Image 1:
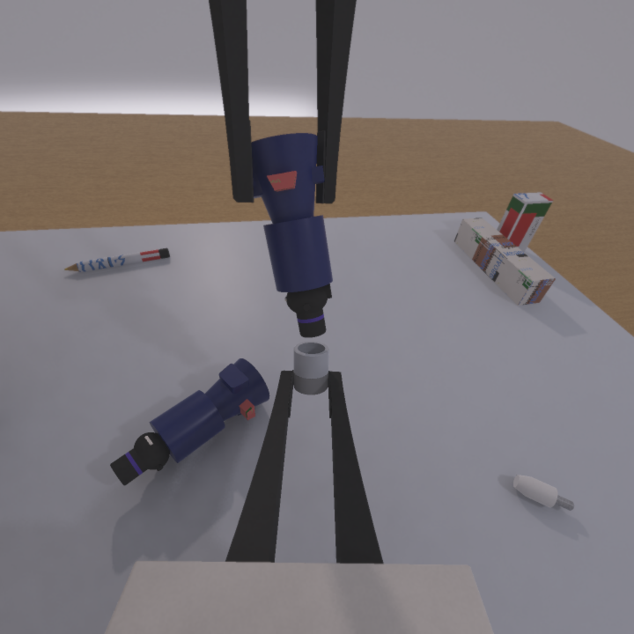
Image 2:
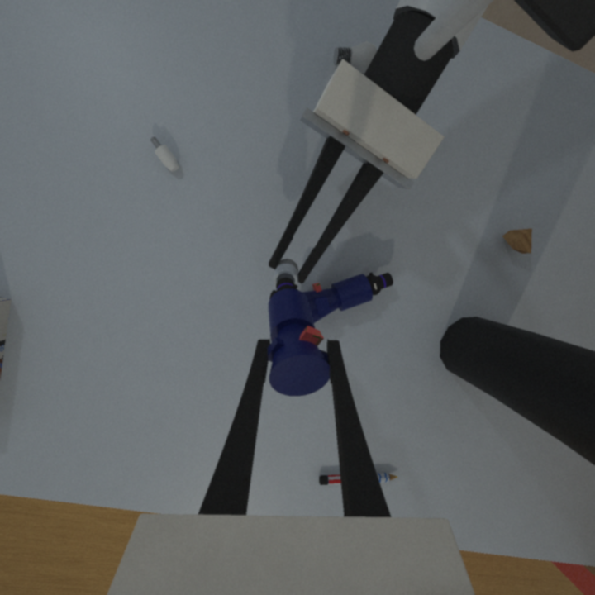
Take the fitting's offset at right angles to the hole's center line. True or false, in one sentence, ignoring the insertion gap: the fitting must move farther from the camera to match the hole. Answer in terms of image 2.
True, it must move farther from the camera.
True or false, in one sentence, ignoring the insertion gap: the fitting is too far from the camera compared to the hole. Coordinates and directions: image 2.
False, it is not too far from the camera.
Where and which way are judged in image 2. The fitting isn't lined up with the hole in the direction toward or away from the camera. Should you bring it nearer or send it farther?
Farther
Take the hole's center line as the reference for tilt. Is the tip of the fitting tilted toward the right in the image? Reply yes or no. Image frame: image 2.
no
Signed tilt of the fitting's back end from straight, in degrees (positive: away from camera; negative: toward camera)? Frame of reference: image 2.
+6.3°
